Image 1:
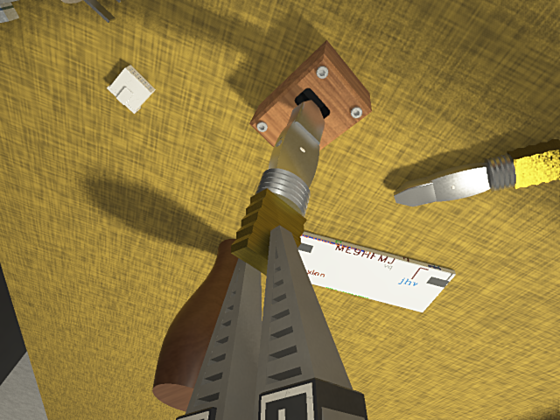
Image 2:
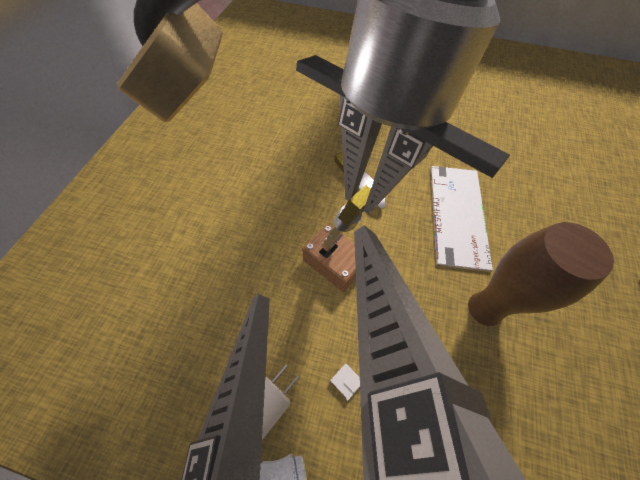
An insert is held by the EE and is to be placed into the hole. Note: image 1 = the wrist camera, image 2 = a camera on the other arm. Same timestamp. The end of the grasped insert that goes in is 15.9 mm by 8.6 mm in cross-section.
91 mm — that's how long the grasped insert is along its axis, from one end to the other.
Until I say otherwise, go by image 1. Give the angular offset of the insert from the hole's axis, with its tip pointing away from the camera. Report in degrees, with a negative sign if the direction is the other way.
-14.1

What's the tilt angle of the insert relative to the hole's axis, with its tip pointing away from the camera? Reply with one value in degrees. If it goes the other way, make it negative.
-14.1

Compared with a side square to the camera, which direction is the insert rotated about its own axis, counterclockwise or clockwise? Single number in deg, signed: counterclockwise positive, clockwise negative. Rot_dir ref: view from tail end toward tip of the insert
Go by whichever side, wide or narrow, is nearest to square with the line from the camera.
-31.3

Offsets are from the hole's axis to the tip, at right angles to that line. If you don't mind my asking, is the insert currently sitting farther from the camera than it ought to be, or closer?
closer
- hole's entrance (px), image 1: (312, 106)
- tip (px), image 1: (312, 105)
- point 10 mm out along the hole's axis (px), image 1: (310, 114)
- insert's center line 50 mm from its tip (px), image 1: (289, 178)
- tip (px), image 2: (326, 247)
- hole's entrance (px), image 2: (328, 249)
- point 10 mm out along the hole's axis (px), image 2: (329, 244)
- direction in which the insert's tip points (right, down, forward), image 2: [-0.25, 0.40, 0.88]
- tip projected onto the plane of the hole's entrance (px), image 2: (326, 249)
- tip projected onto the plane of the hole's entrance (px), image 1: (313, 103)
